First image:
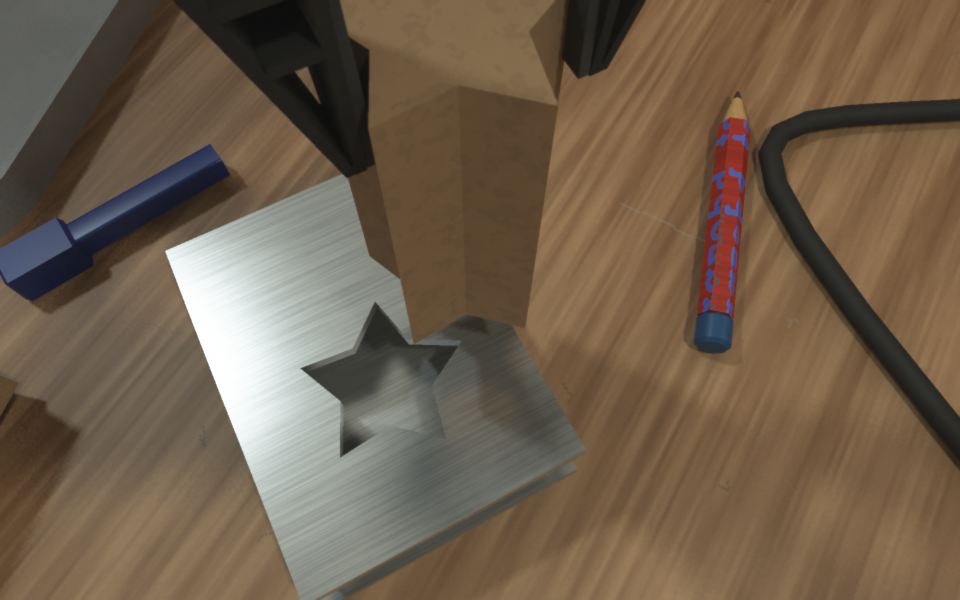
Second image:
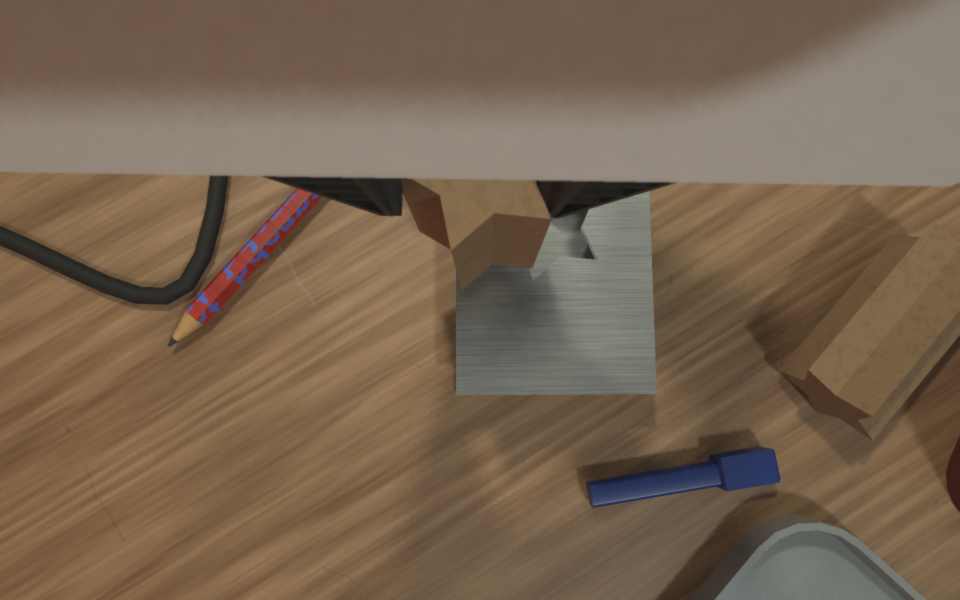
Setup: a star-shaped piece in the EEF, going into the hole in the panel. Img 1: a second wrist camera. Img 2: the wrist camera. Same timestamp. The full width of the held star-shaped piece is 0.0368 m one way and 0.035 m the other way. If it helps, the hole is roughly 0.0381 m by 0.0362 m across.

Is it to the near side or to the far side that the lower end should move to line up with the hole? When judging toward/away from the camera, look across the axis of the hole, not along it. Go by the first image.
near side
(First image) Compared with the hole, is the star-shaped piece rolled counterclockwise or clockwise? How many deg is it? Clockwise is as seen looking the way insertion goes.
clockwise, 1 degree
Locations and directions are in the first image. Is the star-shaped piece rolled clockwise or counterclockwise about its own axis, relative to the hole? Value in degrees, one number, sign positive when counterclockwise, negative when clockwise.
-1
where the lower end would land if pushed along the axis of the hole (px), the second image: (480, 245)
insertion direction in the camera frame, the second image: [-0.01, 0.12, 0.99]
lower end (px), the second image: (481, 232)
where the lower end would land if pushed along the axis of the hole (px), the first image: (463, 311)
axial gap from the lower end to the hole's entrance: 21.9 mm
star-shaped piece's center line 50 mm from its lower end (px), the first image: (450, 111)
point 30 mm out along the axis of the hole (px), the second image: (561, 204)
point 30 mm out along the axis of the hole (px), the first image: (362, 328)
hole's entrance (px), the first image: (384, 379)
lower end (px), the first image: (458, 268)
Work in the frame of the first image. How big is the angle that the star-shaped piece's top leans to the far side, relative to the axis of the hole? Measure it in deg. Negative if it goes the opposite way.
0
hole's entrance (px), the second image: (549, 226)
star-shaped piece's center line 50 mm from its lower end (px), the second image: (480, 188)
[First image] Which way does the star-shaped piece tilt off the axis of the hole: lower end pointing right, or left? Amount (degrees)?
left, 1 degree
